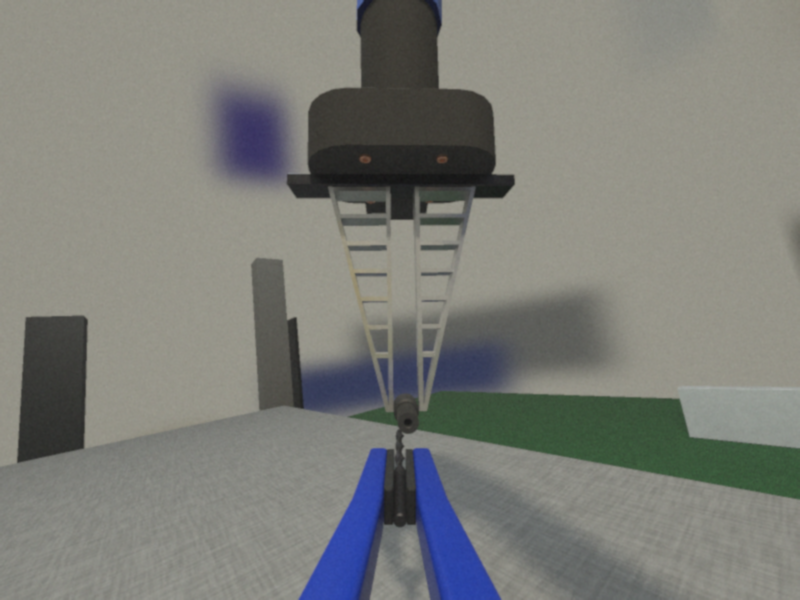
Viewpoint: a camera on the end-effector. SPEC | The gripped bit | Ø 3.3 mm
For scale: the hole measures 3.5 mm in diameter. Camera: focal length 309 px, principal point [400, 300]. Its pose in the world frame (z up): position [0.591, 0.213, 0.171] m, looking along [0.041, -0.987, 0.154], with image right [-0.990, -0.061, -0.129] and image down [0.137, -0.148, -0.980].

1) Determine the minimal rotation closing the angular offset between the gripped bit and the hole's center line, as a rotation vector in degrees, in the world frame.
[1, 0, 2]
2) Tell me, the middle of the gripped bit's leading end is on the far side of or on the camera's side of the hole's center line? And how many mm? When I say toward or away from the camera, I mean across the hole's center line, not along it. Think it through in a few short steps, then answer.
Leading end at [399, 432], hole at [408, 423]
Gap along the axis ≈ 9.7 mm
Pushed straight in, it lands at [399, 423]
Its miss has a component of 1.3 px towards the camera
Scale that way ≈ 2.37 px/mm
Offset = 1.3 / 2.37 = 0.5 mm
Answer: Camera's side, 0.5 mm
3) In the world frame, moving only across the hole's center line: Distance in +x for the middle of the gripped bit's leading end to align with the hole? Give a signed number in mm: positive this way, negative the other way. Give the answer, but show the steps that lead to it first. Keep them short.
Move right ≈ 3.9 mm, along [-1.00, -0.08, 0.01]
Move away from the camera ≈ 0.5 mm, along [0.00, -0.14, -0.99]
x: 3.9 × -1.0 + 0.5 × 0.0 = -3.9 mm
Answer: -3.9
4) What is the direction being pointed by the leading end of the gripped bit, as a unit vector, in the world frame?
[0.04, -0.99, 0.15]
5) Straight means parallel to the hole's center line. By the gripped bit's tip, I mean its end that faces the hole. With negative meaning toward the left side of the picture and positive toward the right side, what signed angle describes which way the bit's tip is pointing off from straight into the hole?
+2°
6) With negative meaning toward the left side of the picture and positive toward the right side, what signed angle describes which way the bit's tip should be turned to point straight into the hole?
-2°
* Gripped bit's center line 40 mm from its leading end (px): [399, 498]
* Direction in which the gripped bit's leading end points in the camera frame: [0.00, 0.00, 1.00]
